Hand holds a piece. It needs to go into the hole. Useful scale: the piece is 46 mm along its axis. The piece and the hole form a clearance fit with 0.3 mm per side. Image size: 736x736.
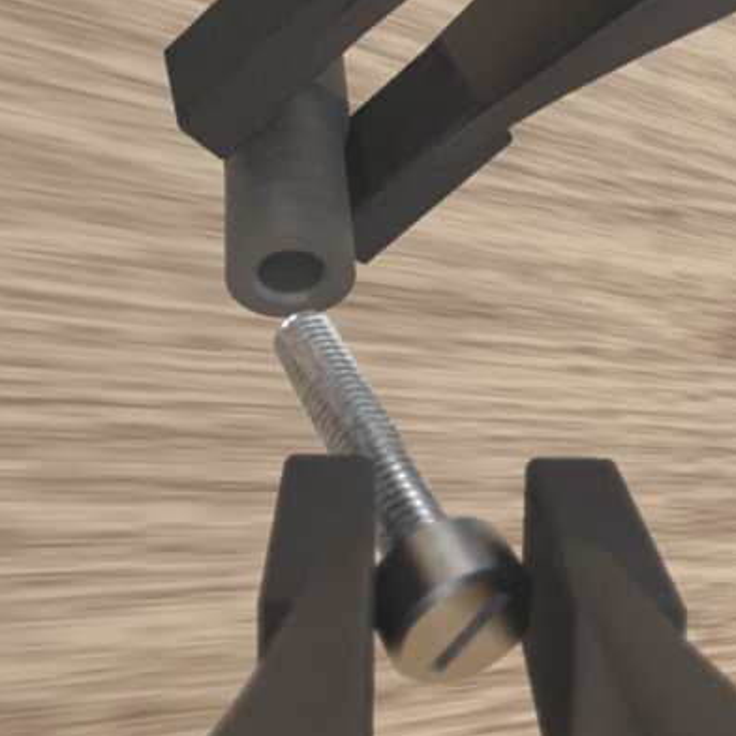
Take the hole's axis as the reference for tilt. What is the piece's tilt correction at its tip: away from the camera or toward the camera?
The tip needs 12° toward the camera.
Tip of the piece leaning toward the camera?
No
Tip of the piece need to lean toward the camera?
Yes
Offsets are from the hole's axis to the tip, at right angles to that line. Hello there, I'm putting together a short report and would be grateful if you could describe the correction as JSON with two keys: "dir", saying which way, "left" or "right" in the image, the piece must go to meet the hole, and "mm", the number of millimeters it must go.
{"dir": "left", "mm": 1}
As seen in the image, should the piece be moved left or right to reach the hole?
Left
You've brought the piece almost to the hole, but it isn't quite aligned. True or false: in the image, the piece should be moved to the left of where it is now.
True
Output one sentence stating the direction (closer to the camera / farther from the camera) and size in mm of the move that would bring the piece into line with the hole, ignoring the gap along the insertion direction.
Move it 1 mm farther from the camera.
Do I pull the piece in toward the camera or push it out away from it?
Push it out away from the camera, 1 mm.
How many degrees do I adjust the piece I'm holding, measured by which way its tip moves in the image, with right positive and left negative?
17°
